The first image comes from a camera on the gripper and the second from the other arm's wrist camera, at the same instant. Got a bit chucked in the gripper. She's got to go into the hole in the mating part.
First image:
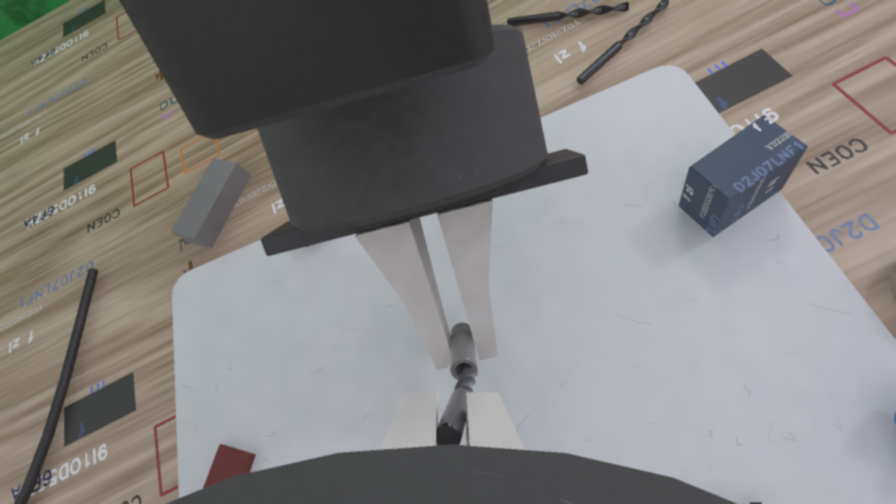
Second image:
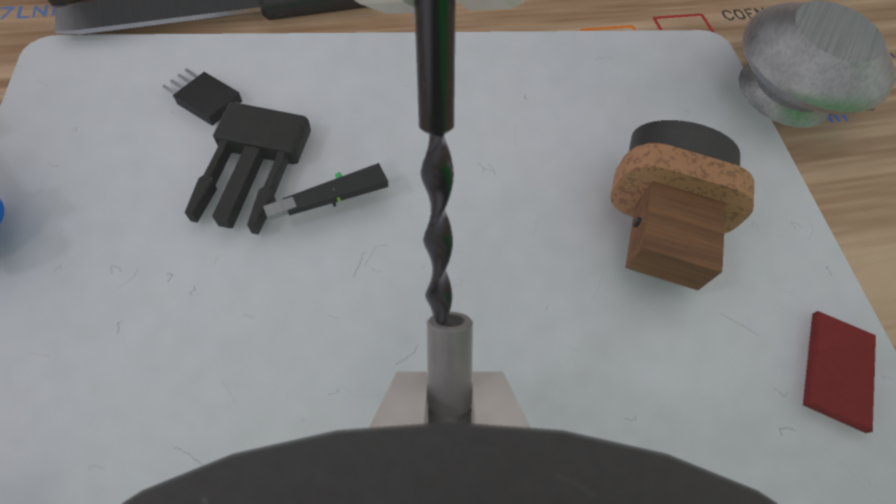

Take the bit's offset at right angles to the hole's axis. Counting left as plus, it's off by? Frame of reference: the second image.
1.9 mm
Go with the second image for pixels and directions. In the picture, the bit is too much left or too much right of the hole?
Too much left
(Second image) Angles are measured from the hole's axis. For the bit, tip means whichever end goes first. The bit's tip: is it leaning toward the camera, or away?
away
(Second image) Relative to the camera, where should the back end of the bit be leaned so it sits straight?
Away from the camera
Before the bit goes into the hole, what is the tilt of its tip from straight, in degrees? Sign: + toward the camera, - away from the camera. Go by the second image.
-21°
